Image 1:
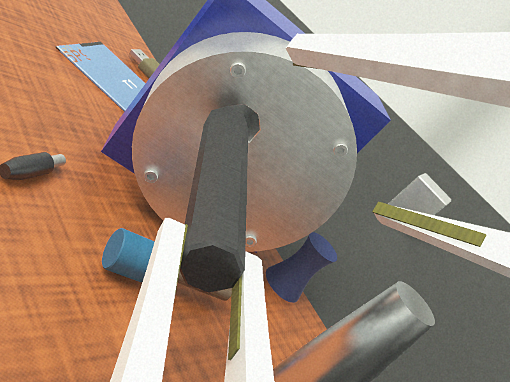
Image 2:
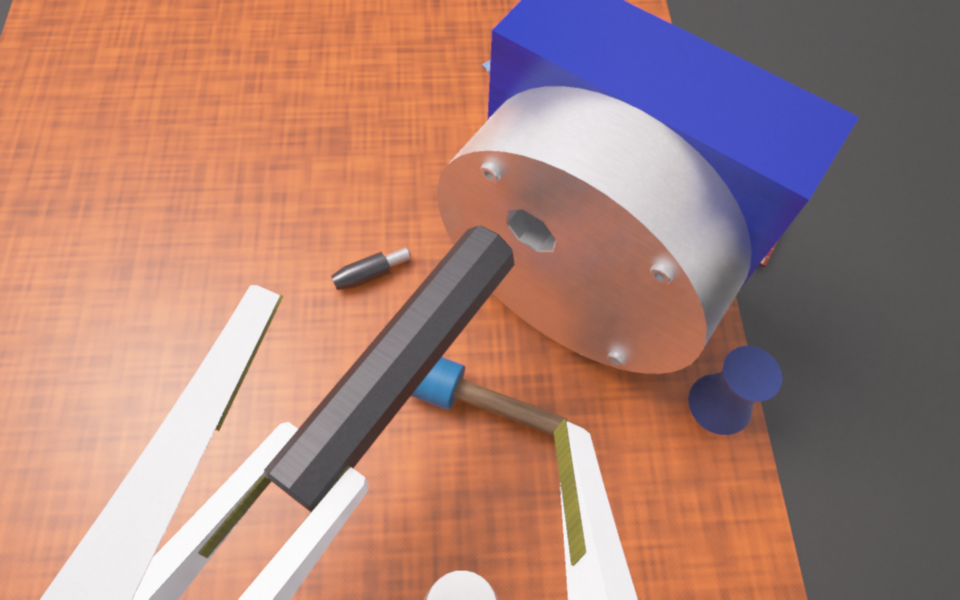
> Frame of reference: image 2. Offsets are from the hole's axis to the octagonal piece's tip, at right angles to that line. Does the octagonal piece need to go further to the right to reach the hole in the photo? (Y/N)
Y
